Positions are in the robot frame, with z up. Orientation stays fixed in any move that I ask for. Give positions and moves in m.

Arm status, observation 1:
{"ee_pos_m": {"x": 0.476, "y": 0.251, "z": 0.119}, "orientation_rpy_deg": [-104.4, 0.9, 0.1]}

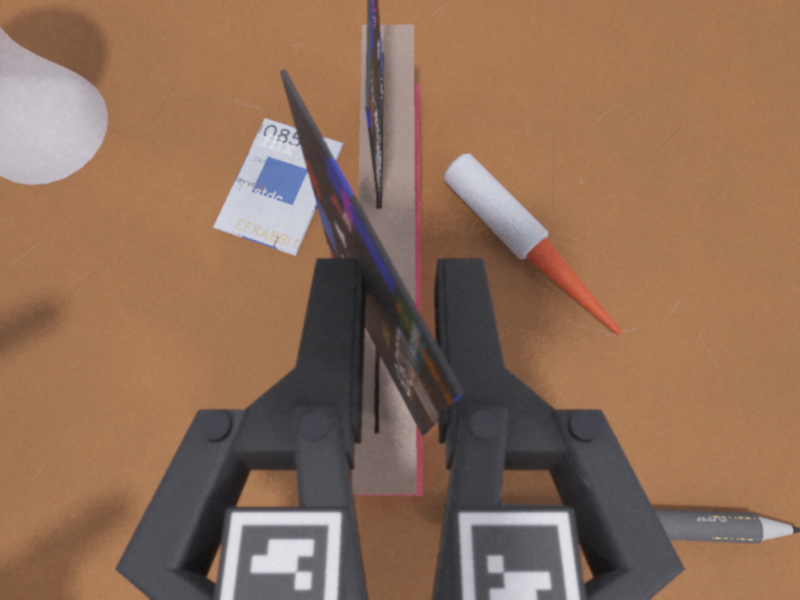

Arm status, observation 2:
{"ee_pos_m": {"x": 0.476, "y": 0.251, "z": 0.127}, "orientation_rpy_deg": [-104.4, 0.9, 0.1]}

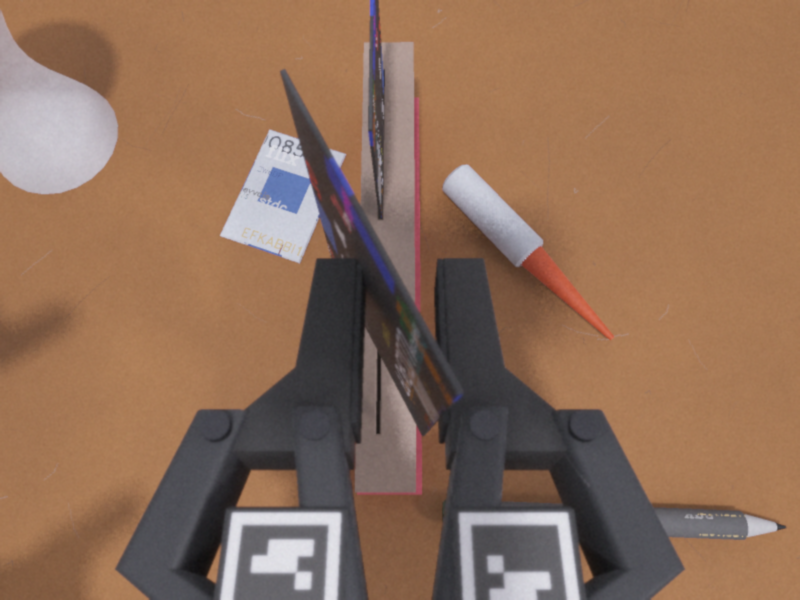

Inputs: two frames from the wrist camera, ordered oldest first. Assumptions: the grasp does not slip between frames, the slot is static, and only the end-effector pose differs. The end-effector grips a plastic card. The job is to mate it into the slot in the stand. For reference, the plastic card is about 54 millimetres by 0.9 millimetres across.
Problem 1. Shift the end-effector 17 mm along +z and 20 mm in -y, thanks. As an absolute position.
{"x": 0.476, "y": 0.231, "z": 0.144}
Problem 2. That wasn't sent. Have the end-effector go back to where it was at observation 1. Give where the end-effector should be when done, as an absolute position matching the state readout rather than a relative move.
{"x": 0.476, "y": 0.251, "z": 0.119}
